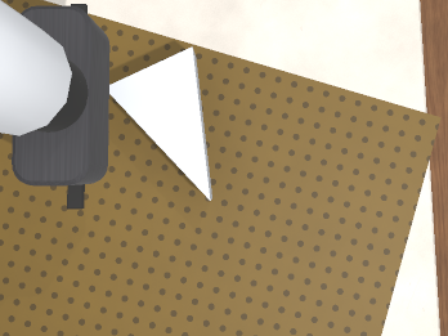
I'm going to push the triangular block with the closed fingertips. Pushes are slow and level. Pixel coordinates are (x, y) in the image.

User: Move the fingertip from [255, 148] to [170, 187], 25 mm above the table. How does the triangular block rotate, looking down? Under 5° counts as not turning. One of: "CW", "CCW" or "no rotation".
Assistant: CW
